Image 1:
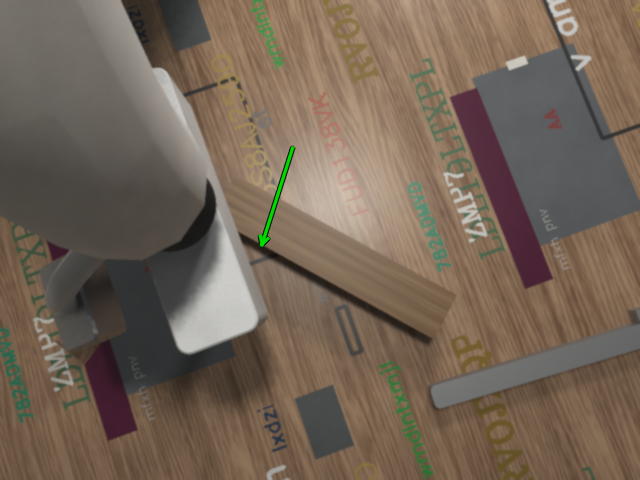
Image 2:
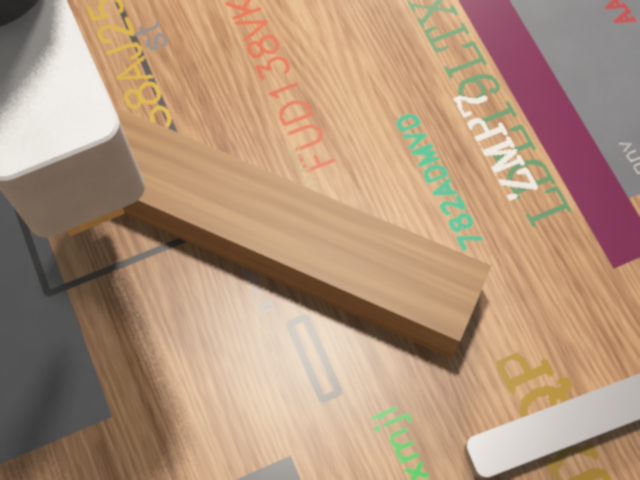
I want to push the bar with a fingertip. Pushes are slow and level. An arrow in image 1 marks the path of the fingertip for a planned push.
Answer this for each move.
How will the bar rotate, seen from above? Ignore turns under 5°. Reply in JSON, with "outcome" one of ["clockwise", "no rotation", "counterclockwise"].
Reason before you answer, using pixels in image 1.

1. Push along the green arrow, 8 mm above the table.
Center of mass: (332, 256)
Path: (292, 147) to (261, 244)
Looking along the push, its line passes 59 mm right of the center of mass.
Pushing on the right turns it counterclockwise.
Answer: {"outcome": "counterclockwise"}
